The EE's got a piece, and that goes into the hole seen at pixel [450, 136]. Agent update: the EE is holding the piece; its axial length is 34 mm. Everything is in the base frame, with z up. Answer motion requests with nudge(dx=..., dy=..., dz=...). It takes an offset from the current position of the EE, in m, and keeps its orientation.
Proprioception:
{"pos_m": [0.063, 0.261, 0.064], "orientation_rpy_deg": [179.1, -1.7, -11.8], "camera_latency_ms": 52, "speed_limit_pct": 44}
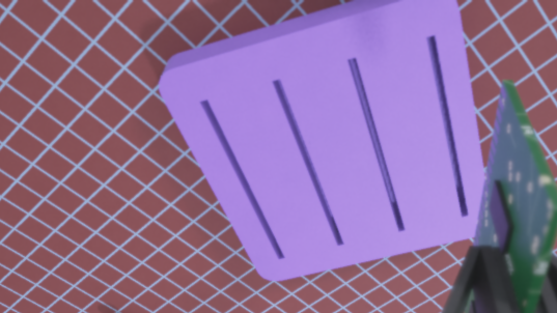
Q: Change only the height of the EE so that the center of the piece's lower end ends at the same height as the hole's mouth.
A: nudge(dx=0.000, dy=0.000, dz=-0.038)
